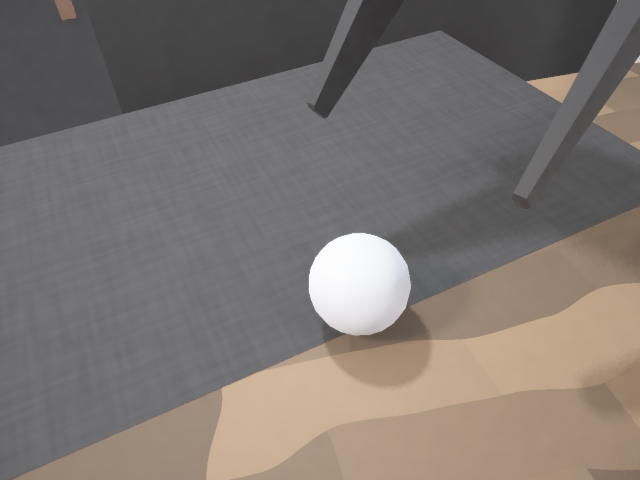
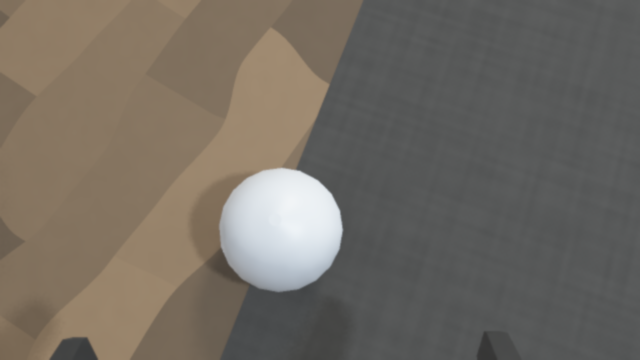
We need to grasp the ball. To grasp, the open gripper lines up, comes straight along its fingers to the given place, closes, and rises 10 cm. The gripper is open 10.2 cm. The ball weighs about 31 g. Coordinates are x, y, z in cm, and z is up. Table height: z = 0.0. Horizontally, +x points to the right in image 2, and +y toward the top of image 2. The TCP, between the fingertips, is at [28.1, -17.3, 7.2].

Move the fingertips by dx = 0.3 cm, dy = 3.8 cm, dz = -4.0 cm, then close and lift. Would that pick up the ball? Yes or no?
Yes

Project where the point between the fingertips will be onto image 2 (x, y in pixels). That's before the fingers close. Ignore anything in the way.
[306, 226]
